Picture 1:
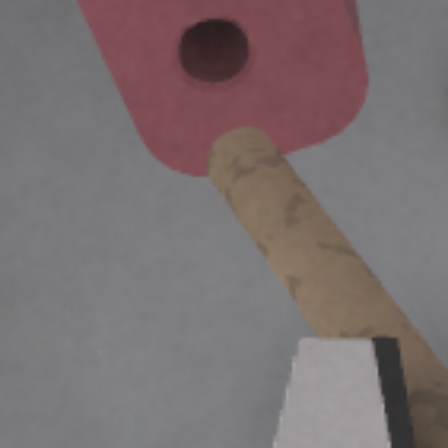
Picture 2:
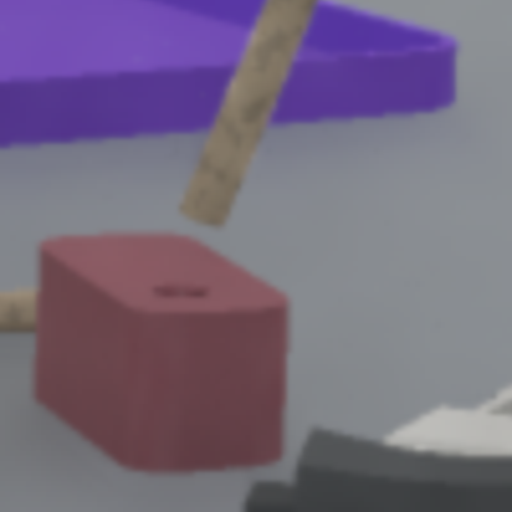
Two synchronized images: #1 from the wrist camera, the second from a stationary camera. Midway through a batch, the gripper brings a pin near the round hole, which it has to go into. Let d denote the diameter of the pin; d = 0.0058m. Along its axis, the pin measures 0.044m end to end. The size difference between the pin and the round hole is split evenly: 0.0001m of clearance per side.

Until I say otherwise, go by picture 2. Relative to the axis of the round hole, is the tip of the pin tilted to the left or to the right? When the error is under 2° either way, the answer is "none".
Left

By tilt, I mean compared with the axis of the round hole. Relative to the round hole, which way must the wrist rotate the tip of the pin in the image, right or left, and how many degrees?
Right, 19 degrees

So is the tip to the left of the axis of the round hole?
No

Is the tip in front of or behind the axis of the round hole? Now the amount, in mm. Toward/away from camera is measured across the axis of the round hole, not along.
In front, 4.3 mm
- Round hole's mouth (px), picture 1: [213, 54]
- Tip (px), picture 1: [239, 158]
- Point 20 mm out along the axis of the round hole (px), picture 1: [215, 176]
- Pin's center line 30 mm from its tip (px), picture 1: [392, 368]
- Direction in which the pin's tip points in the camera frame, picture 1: [-0.25, -0.59, 0.77]
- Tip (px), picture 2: [201, 218]
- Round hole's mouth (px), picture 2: [181, 291]
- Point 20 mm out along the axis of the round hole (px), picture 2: [188, 132]
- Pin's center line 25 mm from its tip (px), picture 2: [279, 31]
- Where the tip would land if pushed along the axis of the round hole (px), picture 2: [197, 299]
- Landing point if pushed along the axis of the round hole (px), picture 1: [237, 97]

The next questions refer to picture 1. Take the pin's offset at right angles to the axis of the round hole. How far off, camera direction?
4.3 mm too far from the camera.

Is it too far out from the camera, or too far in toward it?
Too far out from the camera, 4.3 mm.
